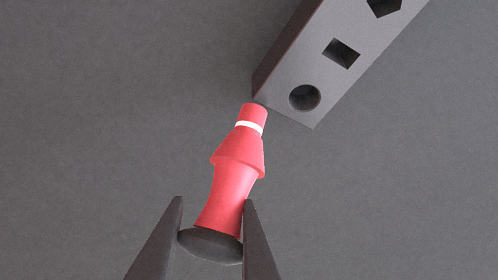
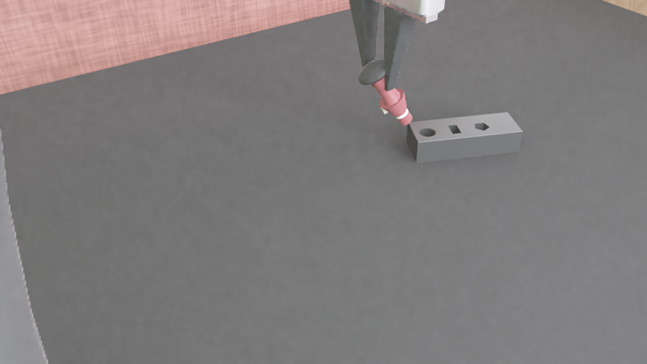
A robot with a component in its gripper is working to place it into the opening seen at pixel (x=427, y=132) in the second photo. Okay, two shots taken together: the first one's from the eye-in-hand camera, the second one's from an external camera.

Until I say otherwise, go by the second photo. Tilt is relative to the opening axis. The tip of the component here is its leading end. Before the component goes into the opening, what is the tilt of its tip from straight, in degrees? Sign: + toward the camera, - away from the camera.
-10.5°
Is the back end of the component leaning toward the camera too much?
Yes
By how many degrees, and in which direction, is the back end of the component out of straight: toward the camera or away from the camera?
10.5°, toward the camera
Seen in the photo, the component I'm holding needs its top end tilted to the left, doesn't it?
No
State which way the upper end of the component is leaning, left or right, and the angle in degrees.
Left, 29.9 degrees
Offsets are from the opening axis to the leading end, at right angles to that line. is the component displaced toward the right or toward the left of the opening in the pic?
toward the left
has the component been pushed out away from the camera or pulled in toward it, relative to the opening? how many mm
pushed out away from the camera, 13.1 mm
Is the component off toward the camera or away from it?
away
